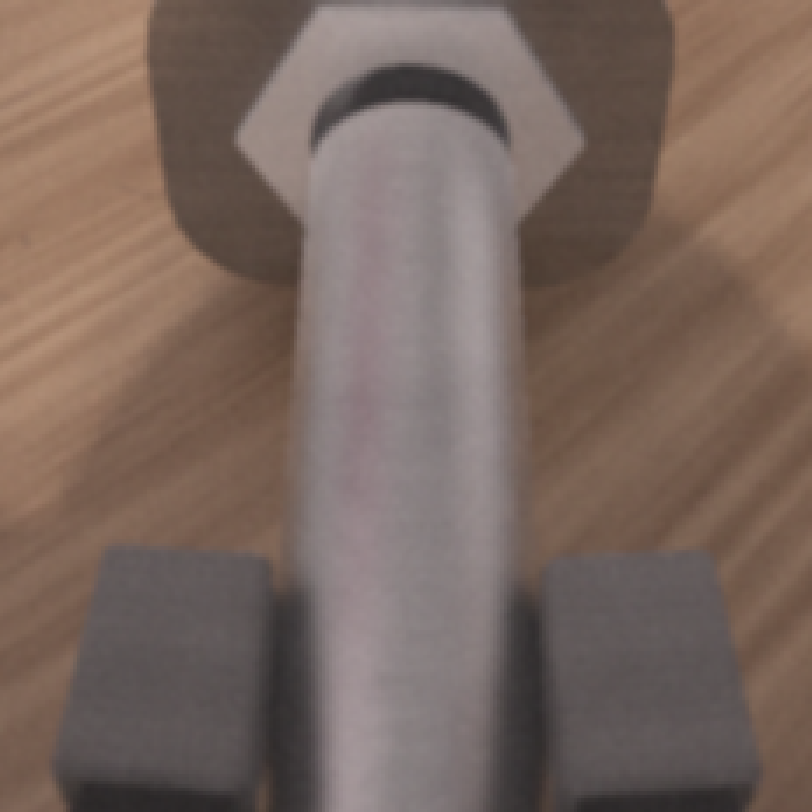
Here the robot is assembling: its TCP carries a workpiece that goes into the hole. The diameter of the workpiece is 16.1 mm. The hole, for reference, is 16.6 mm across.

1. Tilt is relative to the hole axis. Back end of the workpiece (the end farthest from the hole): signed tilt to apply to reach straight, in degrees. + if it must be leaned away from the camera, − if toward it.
-6°
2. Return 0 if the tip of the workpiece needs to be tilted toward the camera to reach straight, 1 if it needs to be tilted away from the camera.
1
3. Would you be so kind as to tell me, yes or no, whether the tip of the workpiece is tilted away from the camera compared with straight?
No
